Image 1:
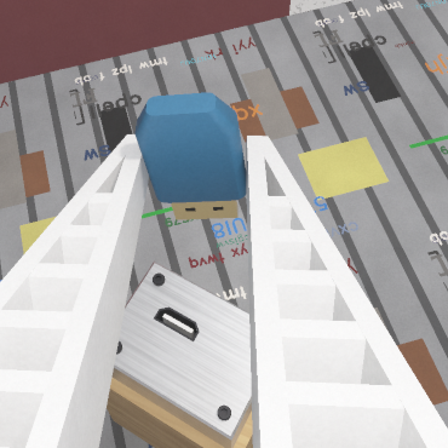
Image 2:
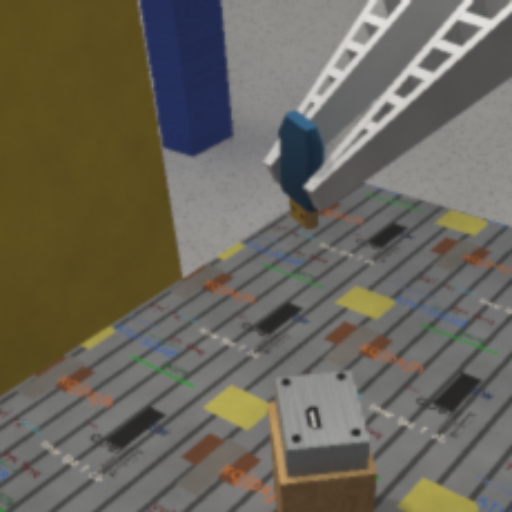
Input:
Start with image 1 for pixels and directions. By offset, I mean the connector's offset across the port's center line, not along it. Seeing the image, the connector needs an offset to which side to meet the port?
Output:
The left
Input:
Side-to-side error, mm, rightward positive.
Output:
11.0 mm
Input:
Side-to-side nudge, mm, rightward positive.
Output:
-11.0 mm
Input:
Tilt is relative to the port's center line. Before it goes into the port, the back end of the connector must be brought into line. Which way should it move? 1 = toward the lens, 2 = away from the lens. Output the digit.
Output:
1
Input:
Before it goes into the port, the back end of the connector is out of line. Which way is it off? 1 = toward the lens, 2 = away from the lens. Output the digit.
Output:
2
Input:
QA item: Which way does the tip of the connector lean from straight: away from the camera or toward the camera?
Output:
The tip leans 5.3° toward the camera.
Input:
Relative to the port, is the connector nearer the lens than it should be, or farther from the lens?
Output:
Nearer
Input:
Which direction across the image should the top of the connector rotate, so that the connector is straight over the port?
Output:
Right
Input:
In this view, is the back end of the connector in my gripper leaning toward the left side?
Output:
Yes
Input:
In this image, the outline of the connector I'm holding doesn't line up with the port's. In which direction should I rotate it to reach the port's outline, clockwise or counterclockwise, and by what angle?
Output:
Clockwise, 27.8°.
